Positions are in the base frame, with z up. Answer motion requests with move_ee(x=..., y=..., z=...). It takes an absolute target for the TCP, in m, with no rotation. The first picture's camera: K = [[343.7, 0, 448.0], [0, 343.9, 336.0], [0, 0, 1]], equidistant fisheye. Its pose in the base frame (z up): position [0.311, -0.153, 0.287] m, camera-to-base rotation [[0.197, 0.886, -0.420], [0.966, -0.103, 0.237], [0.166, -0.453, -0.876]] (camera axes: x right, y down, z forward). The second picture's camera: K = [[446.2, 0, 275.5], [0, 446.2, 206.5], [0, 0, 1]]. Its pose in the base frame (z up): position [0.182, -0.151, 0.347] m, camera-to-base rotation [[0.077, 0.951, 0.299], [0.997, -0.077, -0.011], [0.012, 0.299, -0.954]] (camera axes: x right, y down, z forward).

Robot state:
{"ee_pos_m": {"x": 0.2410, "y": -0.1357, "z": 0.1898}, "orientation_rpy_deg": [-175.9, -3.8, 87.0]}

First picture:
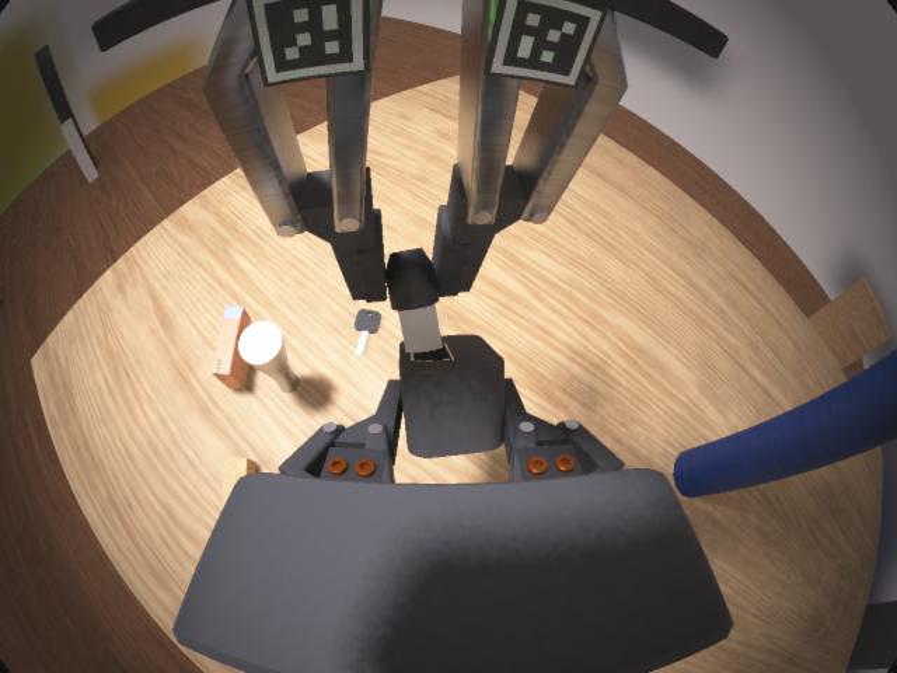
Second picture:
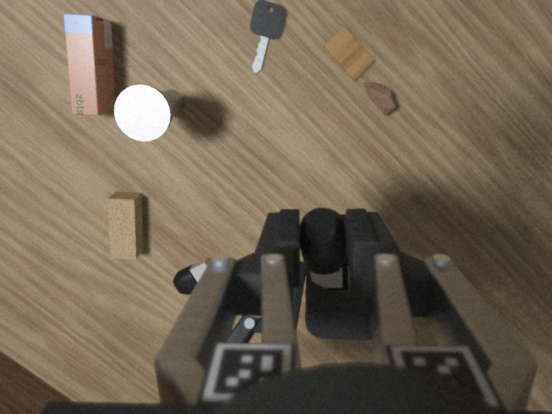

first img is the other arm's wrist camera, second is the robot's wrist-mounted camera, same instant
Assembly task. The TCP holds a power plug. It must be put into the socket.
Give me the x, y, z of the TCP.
{"x": 0.2410, "y": -0.1357, "z": 0.1898}
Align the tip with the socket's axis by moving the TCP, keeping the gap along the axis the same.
move_ee(x=0.2406, y=-0.1330, z=0.1893)
